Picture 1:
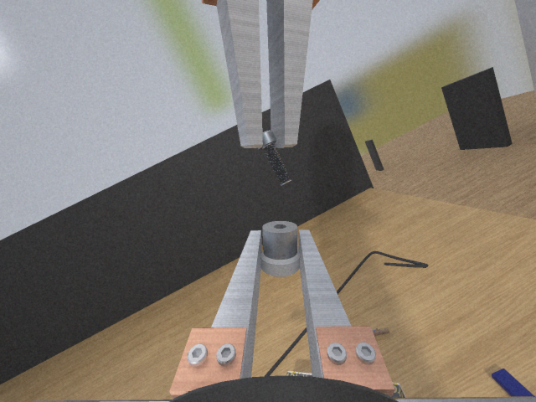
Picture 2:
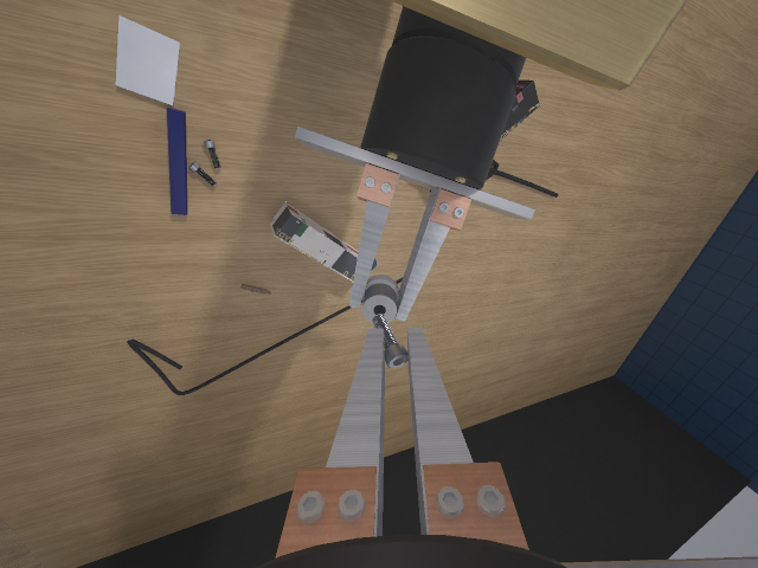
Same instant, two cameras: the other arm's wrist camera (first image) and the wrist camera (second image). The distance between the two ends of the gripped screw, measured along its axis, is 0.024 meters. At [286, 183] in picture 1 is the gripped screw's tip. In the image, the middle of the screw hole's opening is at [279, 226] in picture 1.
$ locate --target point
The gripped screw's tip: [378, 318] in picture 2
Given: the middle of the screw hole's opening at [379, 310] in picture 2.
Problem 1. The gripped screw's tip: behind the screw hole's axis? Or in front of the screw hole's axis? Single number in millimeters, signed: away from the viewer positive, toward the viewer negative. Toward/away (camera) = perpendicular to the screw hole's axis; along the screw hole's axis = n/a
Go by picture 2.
-10.5
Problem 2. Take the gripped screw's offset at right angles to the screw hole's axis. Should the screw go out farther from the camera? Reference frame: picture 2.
Yes
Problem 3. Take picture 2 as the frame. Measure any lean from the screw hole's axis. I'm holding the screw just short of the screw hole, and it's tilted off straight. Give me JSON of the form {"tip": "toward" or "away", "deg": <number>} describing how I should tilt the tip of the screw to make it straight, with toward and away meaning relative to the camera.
{"tip": "away", "deg": 15}
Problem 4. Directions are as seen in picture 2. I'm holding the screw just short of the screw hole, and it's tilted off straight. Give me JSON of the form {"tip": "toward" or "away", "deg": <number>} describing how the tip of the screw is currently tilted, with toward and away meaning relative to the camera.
{"tip": "toward", "deg": 15}
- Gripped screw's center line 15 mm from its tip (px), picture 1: [271, 152]
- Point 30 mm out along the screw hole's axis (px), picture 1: [279, 168]
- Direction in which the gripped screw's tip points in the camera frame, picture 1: [0.44, 0.90, 0.05]
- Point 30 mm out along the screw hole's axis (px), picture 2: [377, 345]
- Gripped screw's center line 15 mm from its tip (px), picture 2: [390, 344]
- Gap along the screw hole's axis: 24.2 mm
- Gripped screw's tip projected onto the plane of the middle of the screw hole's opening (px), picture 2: [379, 292]
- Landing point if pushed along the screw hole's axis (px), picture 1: [286, 233]
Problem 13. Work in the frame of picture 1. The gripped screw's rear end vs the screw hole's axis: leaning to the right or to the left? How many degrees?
26 degrees left
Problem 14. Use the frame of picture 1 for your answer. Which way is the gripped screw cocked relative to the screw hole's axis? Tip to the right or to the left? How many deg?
26 degrees right
